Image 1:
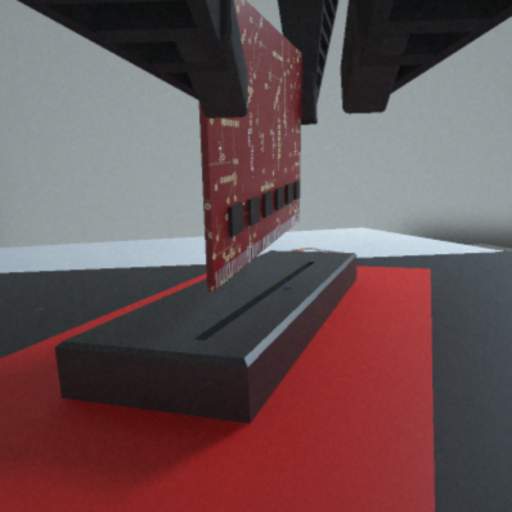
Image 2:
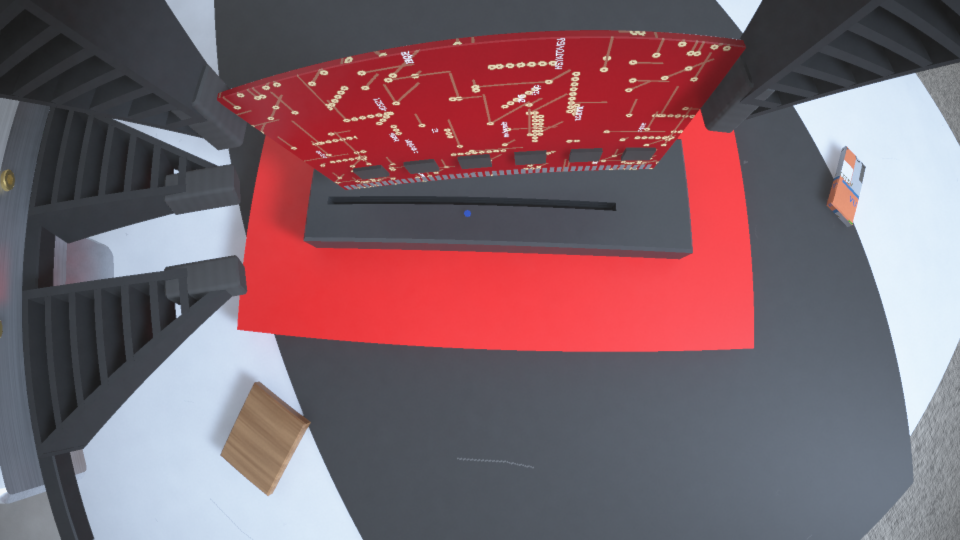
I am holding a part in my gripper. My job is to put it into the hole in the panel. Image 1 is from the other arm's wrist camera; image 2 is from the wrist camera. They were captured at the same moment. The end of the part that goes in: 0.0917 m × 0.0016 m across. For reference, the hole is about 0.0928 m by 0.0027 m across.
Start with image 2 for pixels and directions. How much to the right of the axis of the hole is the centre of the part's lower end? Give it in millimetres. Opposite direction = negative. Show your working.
Bottom at [495, 173], hole at [468, 200]
Gap along the axis ≈ 11.2 mm
Pushed straight in, it lands at [495, 186]
Its miss has a component of 29.1 px to the right
Scale that way ≈ 3.24 px/mm
Offset = 29.1 / 3.24 = 9.0 mm
=> 9.0

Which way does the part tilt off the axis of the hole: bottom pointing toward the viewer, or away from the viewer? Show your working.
If it were straight, the part would be seen about 23° from end-on
It's seen about 20° from end-on
Its tail end leans 23 - 20 = 3° toward the viewer, so its bottom points away from the viewer
=> away

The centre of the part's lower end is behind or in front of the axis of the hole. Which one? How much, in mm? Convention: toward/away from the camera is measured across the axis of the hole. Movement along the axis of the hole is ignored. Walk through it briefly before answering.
Image 2: bottom at [495, 173], hole at [468, 200]
Image 1: bottom at [267, 245], hole at [274, 287]
Let g be the gap along the axis, d the offset away from image 2's camera, and s the offset to the right in image 2
s ≈ 9.0 mm
In image 2 it looks 6.2 mm out along the axis: 0.33 g + 0.94 d - 0.1 s = 6.2
In image 1 it looks 13.0 mm out along the axis: 0.97 g + 0.04 d + 0.22 s = 13.0
Solving: g = 11.2 mm, d = 3.6 mm
=> 3.6 mm behind

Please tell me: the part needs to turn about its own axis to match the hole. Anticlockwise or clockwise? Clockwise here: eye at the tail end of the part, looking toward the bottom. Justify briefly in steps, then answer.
Across its bottom, its midline runs from [352, 186] to [645, 166]
Matched to the hole, that would run from [353, 177] to [646, 177]
So it's rolled about 4° anticlockwise
=> clockwise

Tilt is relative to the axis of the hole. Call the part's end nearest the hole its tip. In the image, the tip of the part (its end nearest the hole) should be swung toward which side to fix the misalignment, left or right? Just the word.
left

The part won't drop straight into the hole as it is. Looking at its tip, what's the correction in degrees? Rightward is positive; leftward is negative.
-5°
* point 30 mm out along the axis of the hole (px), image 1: [271, 183]
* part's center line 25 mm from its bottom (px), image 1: [267, 161]
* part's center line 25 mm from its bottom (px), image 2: [486, 137]
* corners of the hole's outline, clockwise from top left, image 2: [331, 196], [612, 202], [612, 210], [330, 204]
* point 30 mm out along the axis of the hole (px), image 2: [459, 160]
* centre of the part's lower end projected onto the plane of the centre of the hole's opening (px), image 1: [268, 281]
